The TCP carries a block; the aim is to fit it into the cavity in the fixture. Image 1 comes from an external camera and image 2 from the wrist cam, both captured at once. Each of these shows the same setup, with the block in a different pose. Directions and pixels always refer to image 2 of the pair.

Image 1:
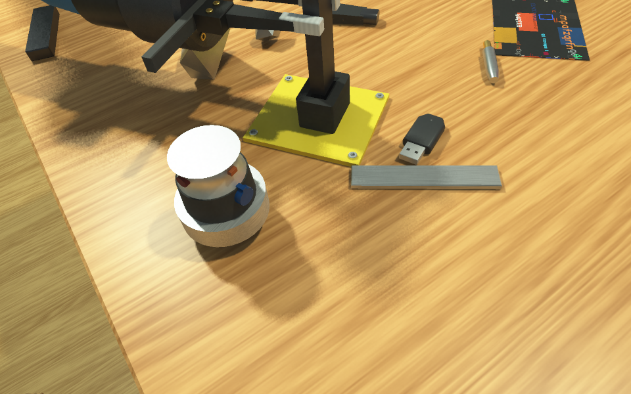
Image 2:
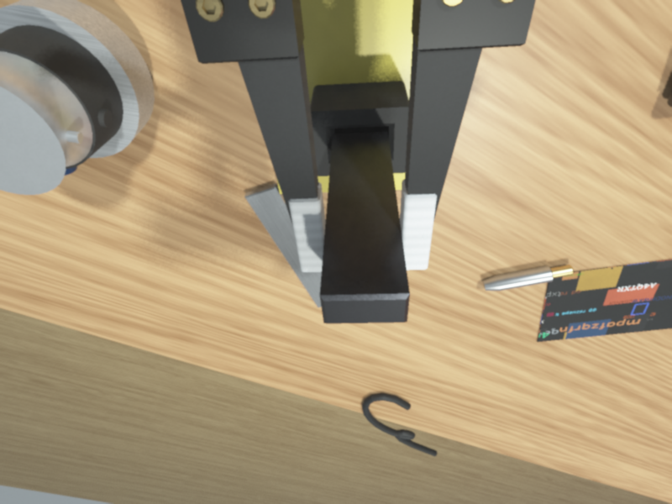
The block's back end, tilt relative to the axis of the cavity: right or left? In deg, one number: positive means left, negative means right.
0
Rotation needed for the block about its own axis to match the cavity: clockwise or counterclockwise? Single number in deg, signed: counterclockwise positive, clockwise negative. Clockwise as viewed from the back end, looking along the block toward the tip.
0
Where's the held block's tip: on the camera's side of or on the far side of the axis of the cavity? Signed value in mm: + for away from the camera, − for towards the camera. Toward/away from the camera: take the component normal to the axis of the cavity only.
0.0
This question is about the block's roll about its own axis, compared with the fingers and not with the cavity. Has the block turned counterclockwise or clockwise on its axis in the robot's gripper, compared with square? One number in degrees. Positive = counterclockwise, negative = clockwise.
0
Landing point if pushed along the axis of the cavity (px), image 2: (360, 144)

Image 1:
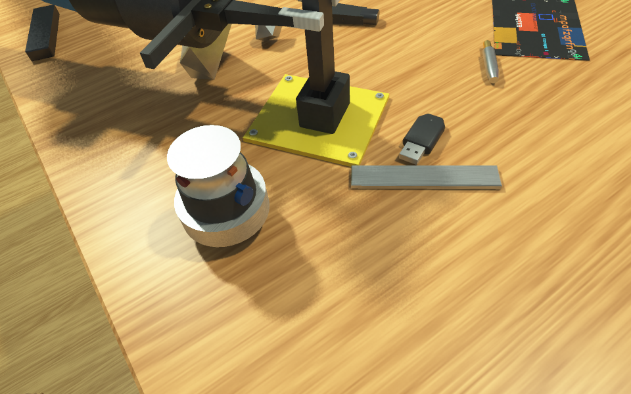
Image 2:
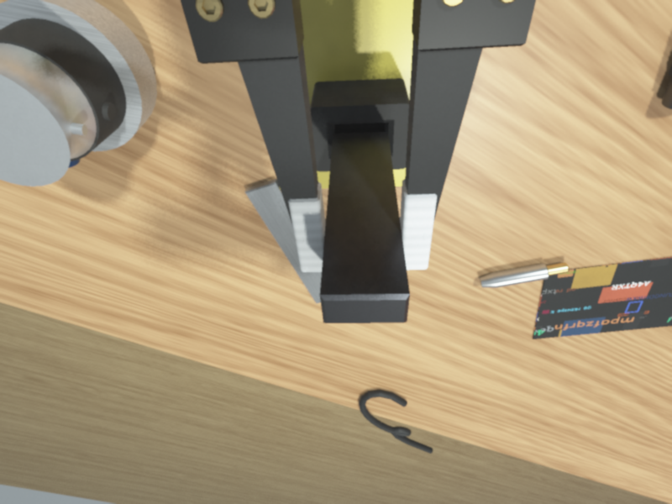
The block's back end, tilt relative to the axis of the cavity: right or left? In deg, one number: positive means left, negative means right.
0
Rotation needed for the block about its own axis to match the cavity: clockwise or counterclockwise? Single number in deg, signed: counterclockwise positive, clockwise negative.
0
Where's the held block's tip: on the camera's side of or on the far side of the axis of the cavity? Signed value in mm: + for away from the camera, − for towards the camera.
0.0
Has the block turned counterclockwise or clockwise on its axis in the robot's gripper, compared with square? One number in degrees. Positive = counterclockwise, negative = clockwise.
-1
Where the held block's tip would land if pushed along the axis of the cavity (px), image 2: (360, 140)
